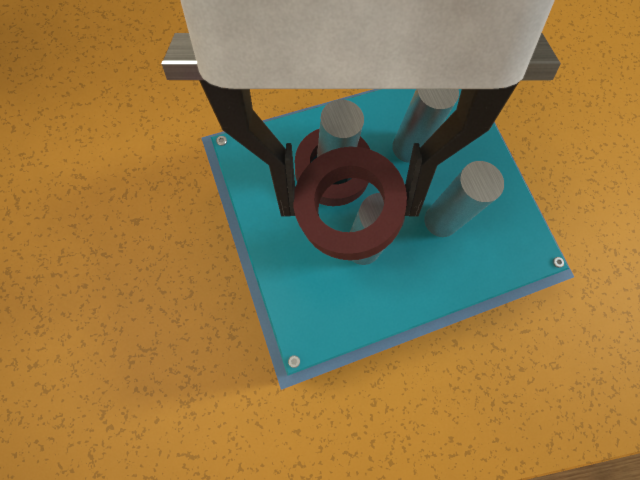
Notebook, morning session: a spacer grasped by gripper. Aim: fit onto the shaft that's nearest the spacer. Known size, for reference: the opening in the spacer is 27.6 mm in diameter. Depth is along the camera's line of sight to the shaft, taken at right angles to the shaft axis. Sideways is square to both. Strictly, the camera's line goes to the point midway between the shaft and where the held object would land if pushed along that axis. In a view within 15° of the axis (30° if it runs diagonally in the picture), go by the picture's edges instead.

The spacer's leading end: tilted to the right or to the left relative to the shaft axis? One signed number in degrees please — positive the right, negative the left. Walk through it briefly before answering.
Leading end at (351, 208)
10 mm back along its center line: (349, 200)
If it were straight, that would be at (354, 200)
The difference has a component of 4.1 px to the left
At about 2.53 px/mm, that's 4.1 / 2.53 = 1.6 mm
Its top leans asin(1.6 / 10) = 9° that way, so its leading end points to the right
Answer: 9
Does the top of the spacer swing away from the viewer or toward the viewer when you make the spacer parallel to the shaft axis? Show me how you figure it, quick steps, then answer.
Leading end at (351, 208)
10 mm back along its center line: (349, 200)
If it were straight, that would be at (354, 200)
The difference has a component of 2.0 px toward the viewer
At about 2.37 px/mm, that's 2.0 / 2.37 = 0.8 mm
Its top leans asin(0.8 / 10) = 5° that way, so its leading end points away from the viewer
Answer: Away
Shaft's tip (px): (382, 214)
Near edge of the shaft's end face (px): (373, 234)
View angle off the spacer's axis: 19°
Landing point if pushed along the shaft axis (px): (349, 212)
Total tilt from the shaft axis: 11°
